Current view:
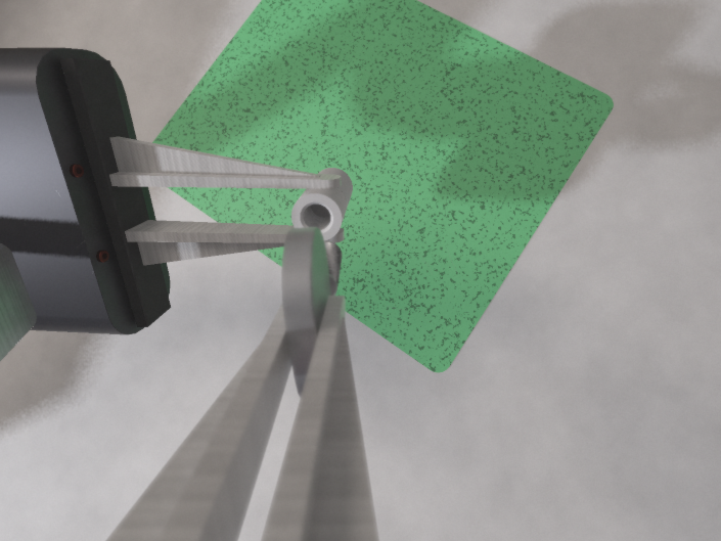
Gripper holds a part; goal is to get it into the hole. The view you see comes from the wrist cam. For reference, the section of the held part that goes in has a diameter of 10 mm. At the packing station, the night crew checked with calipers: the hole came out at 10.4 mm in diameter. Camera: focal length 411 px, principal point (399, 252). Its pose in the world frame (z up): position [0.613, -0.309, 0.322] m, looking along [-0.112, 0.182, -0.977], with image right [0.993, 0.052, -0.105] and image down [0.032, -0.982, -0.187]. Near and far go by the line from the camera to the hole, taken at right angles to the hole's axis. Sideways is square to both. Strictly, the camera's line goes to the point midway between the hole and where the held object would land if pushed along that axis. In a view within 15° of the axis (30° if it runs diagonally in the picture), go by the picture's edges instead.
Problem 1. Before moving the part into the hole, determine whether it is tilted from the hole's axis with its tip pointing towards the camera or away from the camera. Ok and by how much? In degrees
Away, 2°
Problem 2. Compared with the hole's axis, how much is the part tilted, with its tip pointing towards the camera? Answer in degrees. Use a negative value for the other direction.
-2
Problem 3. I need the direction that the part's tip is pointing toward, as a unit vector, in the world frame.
[-0.19, 0.54, -0.82]
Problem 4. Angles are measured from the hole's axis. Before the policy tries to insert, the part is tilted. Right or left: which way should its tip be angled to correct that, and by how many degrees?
Right, 2 degrees
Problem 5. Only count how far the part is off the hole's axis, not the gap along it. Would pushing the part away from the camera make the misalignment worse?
Yes
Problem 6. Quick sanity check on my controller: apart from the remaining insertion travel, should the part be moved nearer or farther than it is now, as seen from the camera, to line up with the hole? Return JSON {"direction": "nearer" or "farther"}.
{"direction": "nearer"}
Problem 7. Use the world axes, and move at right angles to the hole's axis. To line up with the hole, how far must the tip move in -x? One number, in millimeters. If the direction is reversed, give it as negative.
7
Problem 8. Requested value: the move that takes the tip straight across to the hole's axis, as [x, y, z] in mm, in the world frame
[-6.6, 3.9, 3.7]
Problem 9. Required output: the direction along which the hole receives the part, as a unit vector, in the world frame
[-0.14, 0.55, -0.83]
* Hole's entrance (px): (316, 218)
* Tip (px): (327, 254)
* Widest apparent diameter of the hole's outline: 28 px
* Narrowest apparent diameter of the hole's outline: 26 px
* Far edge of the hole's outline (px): (311, 230)
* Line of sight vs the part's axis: 23°
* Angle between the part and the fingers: 2°
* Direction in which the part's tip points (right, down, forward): [-0.07, -0.38, 0.92]
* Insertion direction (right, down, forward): [-0.02, -0.39, 0.92]
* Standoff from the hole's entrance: 22 mm
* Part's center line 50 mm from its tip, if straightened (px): (294, 344)
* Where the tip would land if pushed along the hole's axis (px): (335, 231)
